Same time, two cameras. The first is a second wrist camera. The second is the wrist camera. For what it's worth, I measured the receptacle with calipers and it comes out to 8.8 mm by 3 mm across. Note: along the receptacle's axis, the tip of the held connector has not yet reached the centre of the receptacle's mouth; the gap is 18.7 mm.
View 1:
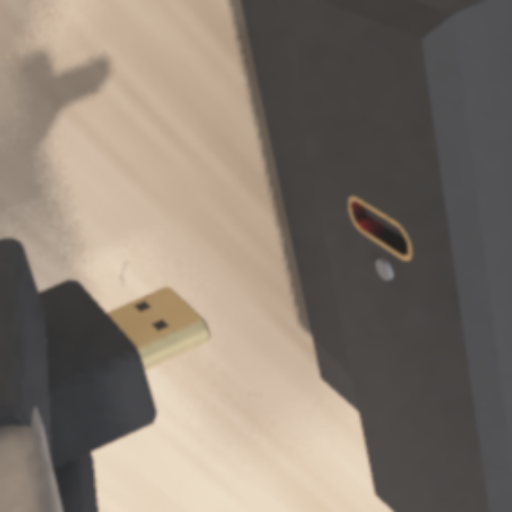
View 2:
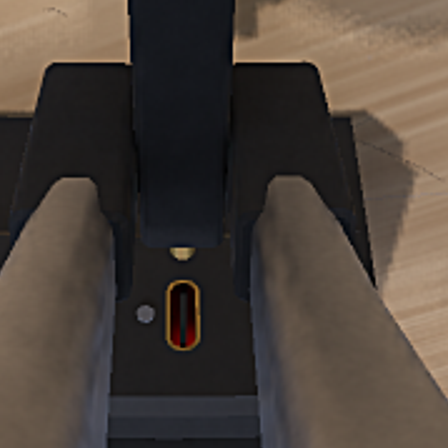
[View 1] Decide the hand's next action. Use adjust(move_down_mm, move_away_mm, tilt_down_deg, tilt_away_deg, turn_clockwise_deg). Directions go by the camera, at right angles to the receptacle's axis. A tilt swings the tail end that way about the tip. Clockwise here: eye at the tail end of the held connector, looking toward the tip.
adjust(0.0, -0.1, 0, 0, 0)
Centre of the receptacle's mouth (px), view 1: (379, 227)
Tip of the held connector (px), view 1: (189, 312)
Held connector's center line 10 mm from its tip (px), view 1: (83, 359)
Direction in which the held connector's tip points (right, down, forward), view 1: [0.91, -0.38, 0.16]
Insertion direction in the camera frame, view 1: [0.91, -0.38, 0.16]
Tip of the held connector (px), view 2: (182, 226)
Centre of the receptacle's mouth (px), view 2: (183, 314)
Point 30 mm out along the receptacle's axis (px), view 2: (182, 159)
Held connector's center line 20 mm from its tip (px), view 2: (181, 98)
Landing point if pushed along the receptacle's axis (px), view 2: (183, 314)
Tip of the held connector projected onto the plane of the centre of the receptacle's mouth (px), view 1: (378, 227)
